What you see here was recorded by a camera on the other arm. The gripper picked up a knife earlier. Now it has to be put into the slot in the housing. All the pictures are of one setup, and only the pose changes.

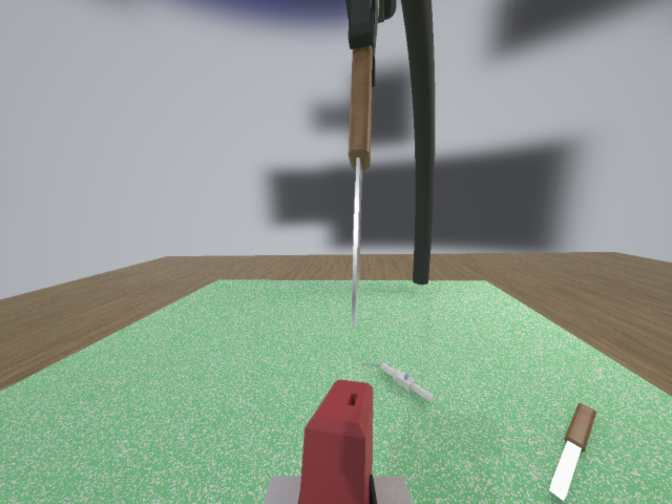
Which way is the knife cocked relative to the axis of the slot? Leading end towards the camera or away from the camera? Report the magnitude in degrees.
0.0°
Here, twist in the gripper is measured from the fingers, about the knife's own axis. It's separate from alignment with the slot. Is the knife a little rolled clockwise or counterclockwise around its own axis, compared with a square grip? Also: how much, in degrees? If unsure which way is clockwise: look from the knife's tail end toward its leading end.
0.0°
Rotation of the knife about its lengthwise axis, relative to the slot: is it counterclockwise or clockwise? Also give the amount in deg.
0.0°
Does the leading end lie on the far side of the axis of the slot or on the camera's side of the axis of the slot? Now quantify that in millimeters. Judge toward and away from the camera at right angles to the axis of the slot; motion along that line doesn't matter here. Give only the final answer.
0.0 mm
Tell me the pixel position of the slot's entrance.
[352, 398]
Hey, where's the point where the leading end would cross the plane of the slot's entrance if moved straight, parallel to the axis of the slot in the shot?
[352, 398]

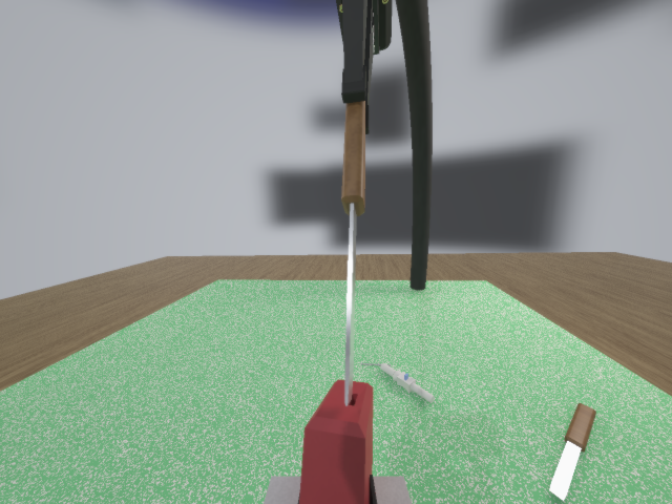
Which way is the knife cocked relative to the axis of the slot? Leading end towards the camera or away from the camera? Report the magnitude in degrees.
8.6° towards
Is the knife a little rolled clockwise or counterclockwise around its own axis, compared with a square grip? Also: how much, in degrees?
0.1° counterclockwise
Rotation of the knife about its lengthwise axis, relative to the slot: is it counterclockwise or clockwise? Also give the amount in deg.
0.3° counterclockwise
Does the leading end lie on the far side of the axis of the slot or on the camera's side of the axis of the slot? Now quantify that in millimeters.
11.6 mm to the camera's side
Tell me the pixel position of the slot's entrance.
[352, 398]
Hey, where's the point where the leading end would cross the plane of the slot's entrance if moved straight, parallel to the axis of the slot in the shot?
[348, 413]

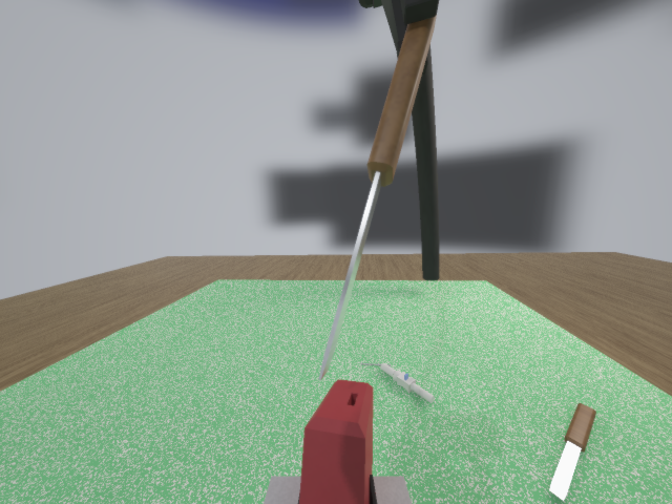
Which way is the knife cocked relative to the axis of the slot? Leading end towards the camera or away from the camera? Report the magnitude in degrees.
5.6° away
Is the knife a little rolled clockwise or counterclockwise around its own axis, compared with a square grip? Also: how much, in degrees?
0.1° clockwise
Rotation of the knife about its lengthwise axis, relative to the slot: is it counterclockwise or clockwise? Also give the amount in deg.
0.0°
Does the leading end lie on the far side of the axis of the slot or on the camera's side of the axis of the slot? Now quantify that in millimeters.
10.3 mm to the camera's side
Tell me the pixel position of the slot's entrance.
[352, 398]
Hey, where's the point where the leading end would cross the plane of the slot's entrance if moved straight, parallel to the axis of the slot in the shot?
[321, 409]

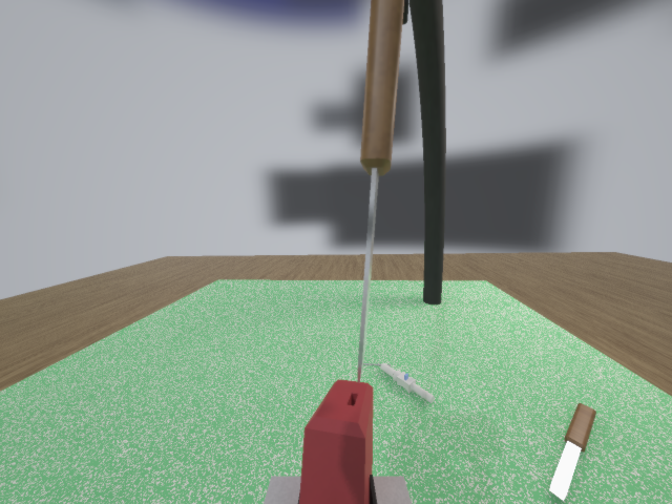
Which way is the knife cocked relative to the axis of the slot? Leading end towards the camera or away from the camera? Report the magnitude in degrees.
19.0° away
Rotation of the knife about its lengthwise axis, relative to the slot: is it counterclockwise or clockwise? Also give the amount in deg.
0.6° clockwise
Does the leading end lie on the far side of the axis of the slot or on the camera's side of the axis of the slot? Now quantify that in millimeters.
2.8 mm to the camera's side
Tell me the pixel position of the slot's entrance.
[352, 398]
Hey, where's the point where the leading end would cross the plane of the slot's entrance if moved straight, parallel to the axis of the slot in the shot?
[359, 402]
